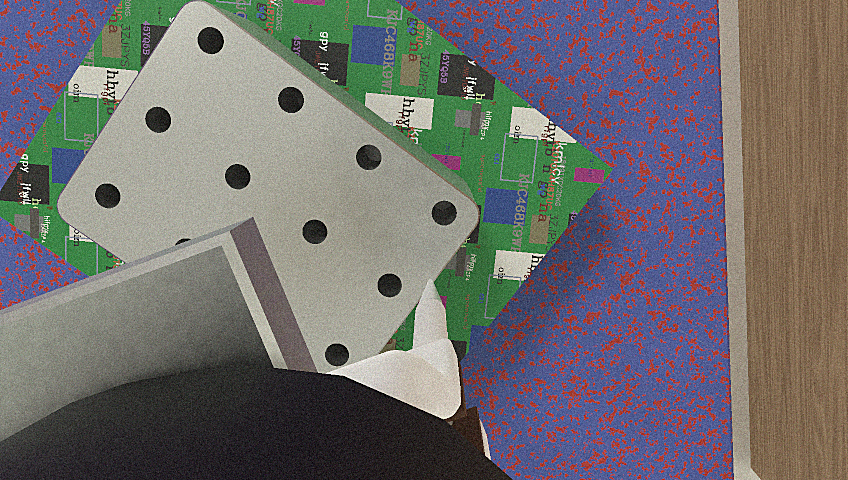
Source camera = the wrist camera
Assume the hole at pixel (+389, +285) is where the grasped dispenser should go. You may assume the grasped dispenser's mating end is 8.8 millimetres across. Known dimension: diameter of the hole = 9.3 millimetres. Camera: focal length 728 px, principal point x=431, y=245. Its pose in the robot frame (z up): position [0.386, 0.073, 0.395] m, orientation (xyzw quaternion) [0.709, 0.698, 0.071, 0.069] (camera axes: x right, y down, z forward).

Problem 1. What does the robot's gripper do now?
Shift the grasped dispenser 15.4 mm left and 4.3 mm toward the bottom of the picture. Then guide it straight in.
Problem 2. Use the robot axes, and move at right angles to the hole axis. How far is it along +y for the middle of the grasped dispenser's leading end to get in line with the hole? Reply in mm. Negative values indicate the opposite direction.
-15.4
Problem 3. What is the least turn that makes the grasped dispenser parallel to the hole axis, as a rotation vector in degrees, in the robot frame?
[0, 1, 0]
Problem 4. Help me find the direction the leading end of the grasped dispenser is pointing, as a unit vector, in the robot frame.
[0.01, 0.00, -1.00]
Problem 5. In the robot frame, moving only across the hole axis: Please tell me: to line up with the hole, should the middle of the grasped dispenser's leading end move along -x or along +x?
+x
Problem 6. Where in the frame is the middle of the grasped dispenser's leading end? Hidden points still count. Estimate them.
x=430, y=281
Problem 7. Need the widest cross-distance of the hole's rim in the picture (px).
25 px
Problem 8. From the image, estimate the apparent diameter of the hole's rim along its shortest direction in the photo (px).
24 px
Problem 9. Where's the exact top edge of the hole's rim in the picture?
x=389, y=273
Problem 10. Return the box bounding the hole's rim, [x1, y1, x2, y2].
[377, 273, 401, 297]
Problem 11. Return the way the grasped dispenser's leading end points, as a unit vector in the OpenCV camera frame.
[0.00, -0.19, 0.98]
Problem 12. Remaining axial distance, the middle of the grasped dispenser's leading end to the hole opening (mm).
Hard to tell when looking along the axis: probably 0 to 21 mm. A look from the side would settle it.
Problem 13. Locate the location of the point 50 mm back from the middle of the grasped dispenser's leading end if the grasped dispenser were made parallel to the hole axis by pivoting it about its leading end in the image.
x=431, y=323
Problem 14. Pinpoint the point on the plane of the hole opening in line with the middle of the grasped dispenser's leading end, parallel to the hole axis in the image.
x=430, y=274
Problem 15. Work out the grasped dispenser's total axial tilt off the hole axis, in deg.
1°
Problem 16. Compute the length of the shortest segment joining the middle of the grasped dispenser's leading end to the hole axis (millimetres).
15.9 mm
